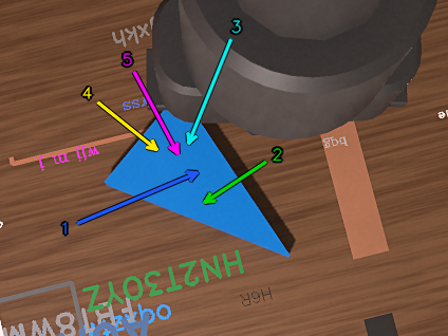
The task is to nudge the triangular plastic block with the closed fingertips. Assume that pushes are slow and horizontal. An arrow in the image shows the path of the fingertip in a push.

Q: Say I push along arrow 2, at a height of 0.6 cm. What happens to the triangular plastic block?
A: It slides, and turns clockwise by about 30° (seen from above).

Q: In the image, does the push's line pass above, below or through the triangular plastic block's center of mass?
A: Below it

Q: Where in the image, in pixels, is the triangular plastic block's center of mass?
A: (191, 177)

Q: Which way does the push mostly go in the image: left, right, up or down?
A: left

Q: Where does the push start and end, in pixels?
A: From (265, 162) to (205, 201)
